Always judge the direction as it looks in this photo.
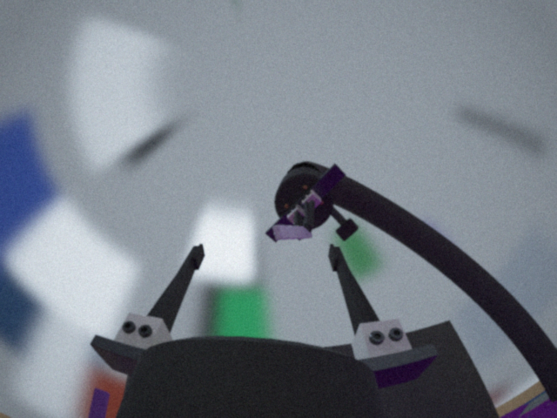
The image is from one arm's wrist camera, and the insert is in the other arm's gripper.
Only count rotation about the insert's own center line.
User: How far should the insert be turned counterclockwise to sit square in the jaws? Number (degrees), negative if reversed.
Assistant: 22
